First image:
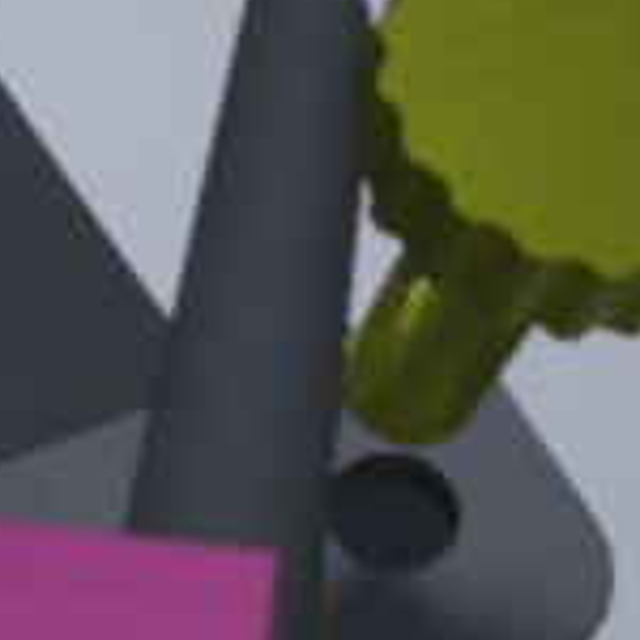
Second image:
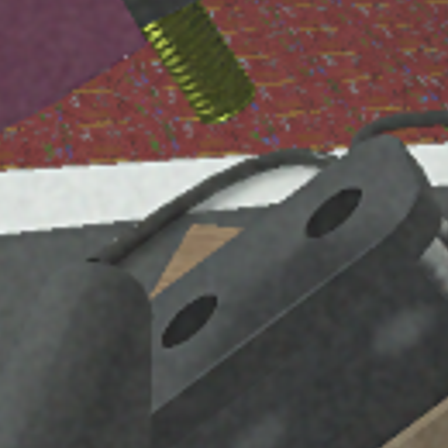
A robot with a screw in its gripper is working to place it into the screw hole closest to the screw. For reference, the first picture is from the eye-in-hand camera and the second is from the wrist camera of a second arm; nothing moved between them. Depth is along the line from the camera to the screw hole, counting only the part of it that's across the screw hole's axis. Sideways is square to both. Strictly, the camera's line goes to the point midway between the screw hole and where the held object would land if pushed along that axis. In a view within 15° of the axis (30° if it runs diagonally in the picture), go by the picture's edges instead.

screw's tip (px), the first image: (404, 387)
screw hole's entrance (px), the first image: (393, 511)
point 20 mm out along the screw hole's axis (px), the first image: (420, 406)
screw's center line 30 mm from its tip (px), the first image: (547, 159)
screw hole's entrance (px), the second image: (333, 212)
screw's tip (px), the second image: (228, 105)
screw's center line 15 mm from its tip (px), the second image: (178, 26)
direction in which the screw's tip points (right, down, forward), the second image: [0.43, 0.80, 0.42]
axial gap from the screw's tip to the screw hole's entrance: 24 mm
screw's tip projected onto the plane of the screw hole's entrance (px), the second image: (324, 217)
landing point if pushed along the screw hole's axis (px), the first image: (373, 516)
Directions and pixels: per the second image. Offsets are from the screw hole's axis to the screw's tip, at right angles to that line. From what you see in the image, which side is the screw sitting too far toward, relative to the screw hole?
The left
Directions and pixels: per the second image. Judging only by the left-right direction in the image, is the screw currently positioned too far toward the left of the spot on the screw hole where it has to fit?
Yes
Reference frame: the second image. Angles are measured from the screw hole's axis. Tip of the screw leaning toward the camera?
No
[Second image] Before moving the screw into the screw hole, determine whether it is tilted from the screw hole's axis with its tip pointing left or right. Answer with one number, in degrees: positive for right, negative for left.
-7
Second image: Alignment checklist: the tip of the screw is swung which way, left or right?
left
